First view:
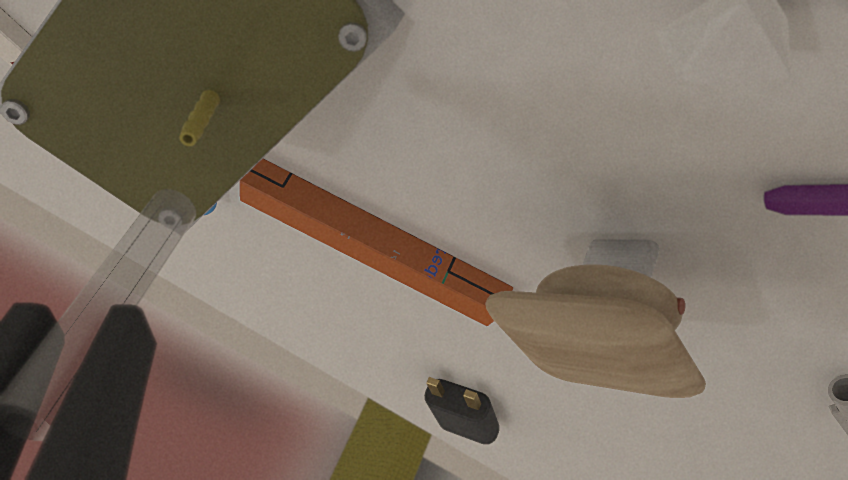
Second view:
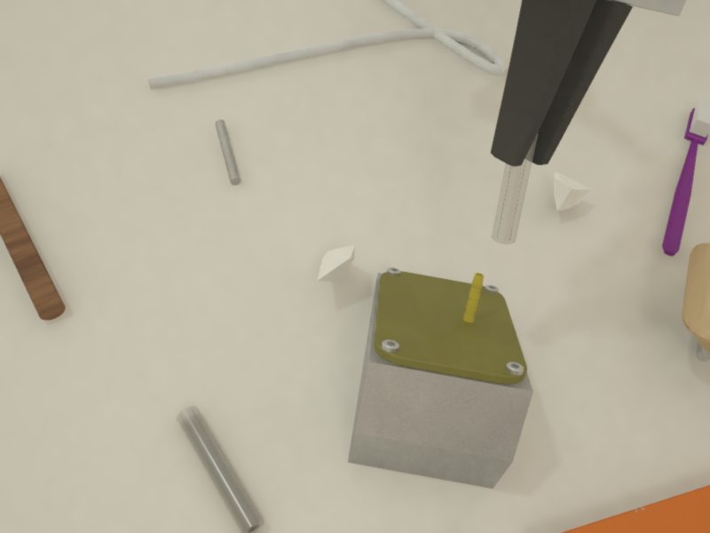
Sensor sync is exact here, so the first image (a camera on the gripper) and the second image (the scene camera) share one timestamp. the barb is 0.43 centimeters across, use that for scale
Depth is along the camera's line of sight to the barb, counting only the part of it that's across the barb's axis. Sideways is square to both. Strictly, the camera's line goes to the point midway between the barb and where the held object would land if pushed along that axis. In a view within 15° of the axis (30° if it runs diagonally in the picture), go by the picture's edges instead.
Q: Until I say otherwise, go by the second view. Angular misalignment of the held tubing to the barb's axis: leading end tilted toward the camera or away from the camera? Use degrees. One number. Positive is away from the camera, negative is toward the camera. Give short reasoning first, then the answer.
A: Leading end at [503, 239]
20 mm back along its center line: [513, 188]
If it were straight, that would be at [516, 186]
The difference has a component of 1.7 px toward the camera
At about 0.61 px/mm, that's 1.7 / 0.61 = 2.8 mm
Its back end leans asin(2.8 / 20) = 8° that way, so its leading end points away from the camera
So: 8
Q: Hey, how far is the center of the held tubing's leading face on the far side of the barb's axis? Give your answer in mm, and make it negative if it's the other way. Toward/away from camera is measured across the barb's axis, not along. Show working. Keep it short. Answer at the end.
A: The second view: leading end at [503, 239], barb at [479, 274]
The first view: leading end at [175, 206], barb at [187, 139]
Let g be the gap along the axis, d the offset away from the second view's camera, and s the offset to the right in the second view
s ≈ 5.4 mm
In the second view it looks 14.6 mm out along the axis: 0.94 g + 0.33 d = 14.6
In the first view it looks 12.9 mm out along the axis: 0.57 g - 0.77 d + 0.3 s = 12.9
Solving: g = 16.4 mm, d = -2.5 mm
So: -2.5
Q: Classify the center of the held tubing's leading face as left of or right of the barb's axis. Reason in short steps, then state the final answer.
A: Leading end at [503, 239], barb at [479, 274]
Gap along the axis ≈ 16.5 mm
Pushed straight on, it lands at [493, 280]
Its miss has a component of 14.5 px right
Scale that way ≈ 2.7 px/mm
Offset = 14.5 / 2.7 = 5.4 mm
So: Right
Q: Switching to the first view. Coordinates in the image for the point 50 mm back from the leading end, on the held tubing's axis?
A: [26, 416]
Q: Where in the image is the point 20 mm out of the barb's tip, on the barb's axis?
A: [158, 191]
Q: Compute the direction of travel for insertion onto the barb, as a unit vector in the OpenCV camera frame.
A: [0.00, -0.61, 0.79]
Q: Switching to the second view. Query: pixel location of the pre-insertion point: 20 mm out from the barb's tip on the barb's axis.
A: [491, 224]
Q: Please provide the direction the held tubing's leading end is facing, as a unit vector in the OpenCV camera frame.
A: [-0.08, 0.88, 0.47]
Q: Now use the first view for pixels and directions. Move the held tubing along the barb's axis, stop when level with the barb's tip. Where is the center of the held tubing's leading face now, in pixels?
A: [197, 163]
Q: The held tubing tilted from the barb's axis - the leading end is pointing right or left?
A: Right
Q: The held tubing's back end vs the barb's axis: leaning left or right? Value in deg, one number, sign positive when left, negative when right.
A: 6
